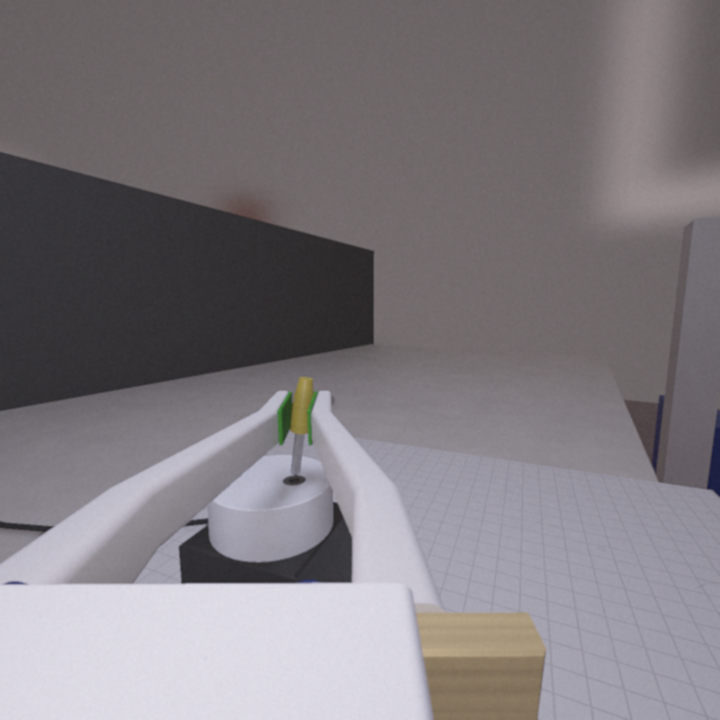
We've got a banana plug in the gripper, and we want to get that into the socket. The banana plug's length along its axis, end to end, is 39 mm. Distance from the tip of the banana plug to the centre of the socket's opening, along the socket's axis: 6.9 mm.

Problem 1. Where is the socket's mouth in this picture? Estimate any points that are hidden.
(294, 480)
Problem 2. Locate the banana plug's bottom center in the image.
(295, 473)
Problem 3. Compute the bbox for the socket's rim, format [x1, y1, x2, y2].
[288, 477, 299, 482]
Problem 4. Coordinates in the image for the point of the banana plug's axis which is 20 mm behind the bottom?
(300, 426)
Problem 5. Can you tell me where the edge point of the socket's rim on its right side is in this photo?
(299, 479)
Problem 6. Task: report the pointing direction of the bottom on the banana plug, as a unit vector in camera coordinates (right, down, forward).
[-0.13, 0.98, 0.13]
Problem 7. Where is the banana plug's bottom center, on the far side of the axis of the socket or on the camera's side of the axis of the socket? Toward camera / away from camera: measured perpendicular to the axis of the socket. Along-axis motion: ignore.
camera's side
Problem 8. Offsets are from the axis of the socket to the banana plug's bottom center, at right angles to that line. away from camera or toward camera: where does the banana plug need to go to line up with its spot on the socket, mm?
away from camera, 8.5 mm
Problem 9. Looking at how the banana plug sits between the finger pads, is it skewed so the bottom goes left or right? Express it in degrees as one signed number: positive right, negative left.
-8
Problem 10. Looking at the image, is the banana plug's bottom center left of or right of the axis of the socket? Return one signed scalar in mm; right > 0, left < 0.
0.4
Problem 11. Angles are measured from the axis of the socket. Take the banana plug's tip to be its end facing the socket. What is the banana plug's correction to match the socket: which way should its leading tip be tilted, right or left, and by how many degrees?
Right, 8 degrees
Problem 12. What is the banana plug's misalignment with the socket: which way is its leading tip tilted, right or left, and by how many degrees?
Left, 8 degrees
